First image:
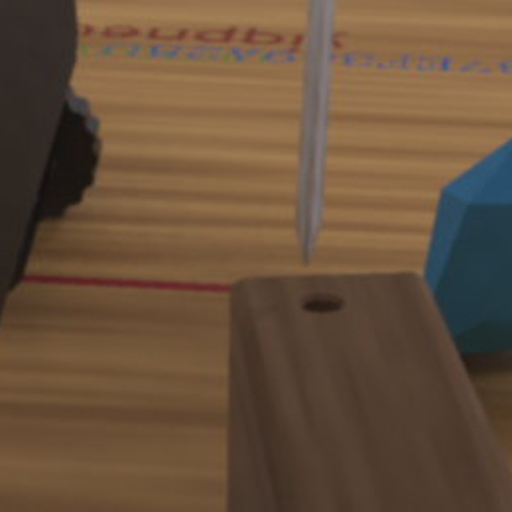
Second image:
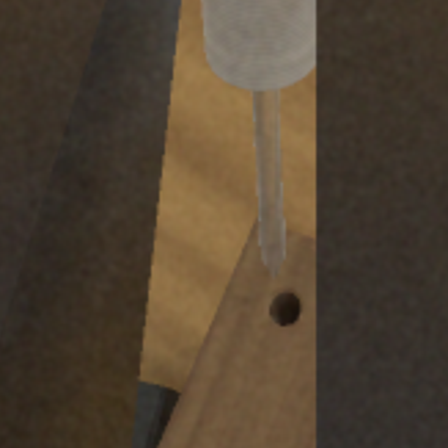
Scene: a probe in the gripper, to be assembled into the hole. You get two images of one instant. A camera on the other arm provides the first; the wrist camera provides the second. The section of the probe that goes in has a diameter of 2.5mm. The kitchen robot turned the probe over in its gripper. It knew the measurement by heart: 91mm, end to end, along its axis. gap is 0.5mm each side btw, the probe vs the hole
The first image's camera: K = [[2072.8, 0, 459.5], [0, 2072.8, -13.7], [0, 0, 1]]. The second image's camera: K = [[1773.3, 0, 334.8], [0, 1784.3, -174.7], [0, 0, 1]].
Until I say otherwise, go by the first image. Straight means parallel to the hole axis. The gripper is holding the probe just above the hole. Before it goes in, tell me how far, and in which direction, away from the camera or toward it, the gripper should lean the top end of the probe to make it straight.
28 degrees, toward the camera
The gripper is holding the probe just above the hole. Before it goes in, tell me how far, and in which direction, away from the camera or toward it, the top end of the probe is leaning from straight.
28 degrees, away from the camera
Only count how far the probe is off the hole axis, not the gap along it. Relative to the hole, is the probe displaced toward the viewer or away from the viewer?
Away from the viewer
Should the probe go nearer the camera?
Yes
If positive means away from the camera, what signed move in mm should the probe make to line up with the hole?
-2.2 mm
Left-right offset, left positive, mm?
1.5 mm
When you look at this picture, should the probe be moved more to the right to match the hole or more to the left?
right
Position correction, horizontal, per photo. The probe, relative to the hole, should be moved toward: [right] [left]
Right
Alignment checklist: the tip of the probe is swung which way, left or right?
left
